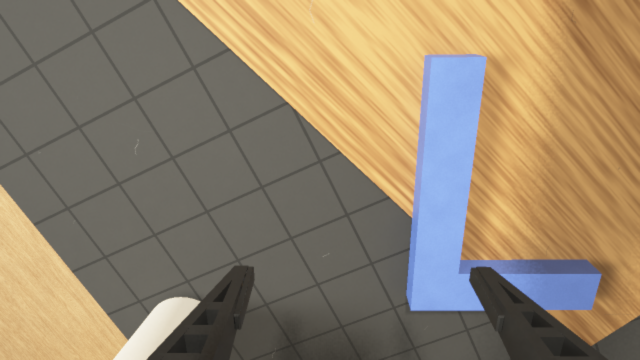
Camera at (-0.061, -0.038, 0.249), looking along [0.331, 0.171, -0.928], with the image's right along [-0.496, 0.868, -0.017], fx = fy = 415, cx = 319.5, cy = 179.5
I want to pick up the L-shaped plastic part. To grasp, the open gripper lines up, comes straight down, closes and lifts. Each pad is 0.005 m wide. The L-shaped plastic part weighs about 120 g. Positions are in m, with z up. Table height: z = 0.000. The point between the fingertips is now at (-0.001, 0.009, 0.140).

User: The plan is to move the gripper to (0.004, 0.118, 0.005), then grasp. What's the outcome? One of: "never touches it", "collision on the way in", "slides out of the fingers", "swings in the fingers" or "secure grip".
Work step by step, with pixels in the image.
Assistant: Open fingertips: (432, 231) and (534, 232)
Their height above the table: 0.005 m
Way in: a finger hits the L-shaped plastic part at (434, 243).
Answer: collision on the way in

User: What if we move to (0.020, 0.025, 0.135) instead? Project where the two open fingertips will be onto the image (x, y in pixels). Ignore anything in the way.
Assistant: (272, 331) and (466, 333)
